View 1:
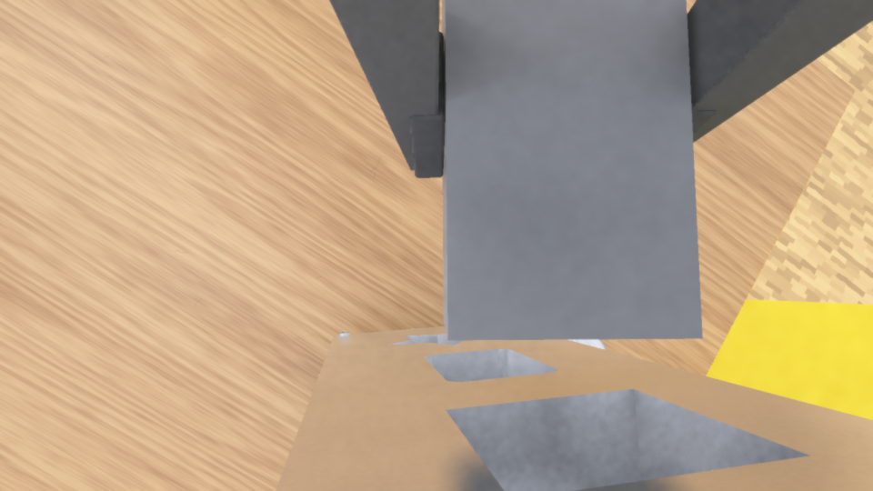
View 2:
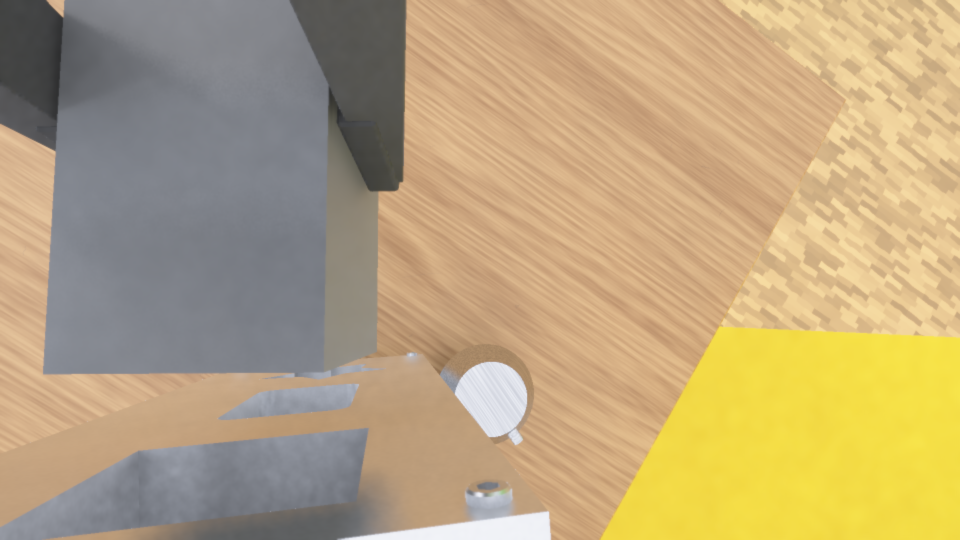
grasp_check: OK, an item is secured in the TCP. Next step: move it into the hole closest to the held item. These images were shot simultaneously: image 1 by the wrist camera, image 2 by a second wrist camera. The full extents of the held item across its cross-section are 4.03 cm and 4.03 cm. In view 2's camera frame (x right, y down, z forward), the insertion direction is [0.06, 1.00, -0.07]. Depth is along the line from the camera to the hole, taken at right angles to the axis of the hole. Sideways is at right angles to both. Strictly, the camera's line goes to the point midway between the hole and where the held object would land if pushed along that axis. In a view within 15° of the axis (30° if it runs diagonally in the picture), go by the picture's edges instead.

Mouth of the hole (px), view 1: [590, 428]
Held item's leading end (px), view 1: [546, 328]
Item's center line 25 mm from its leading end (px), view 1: [543, 203]
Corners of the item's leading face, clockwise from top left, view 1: [443, 320], [610, 319], [702, 338], [447, 340]
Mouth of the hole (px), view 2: [224, 470]
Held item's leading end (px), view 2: [244, 360]
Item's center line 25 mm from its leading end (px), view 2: [248, 224]
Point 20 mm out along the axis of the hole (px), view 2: [220, 338]
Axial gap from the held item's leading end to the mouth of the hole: 0.0153 m
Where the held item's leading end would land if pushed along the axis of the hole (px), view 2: [247, 446]
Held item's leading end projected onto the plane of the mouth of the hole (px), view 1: [552, 406]

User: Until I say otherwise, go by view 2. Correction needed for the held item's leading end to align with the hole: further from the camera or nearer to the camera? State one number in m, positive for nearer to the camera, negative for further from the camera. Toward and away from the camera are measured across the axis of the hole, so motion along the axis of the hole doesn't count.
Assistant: +0.0144

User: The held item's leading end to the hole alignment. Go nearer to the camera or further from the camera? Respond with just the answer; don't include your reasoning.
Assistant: Nearer

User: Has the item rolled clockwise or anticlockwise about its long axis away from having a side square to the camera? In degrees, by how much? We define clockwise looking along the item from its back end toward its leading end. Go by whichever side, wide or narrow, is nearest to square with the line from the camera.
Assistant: 23 deg clockwise

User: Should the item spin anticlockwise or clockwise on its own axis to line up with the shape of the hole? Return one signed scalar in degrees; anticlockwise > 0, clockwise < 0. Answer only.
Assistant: +10

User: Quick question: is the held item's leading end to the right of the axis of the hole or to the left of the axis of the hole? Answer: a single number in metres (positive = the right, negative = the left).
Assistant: +0.0035

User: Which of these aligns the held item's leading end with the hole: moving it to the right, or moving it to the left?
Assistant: Left

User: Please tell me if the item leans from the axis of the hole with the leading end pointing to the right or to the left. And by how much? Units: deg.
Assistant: 3 deg left

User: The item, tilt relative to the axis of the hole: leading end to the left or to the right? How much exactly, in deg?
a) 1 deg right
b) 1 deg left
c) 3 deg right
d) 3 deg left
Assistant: d

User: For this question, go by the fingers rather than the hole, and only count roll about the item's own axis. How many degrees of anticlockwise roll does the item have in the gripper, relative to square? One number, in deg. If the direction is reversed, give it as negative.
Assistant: 0
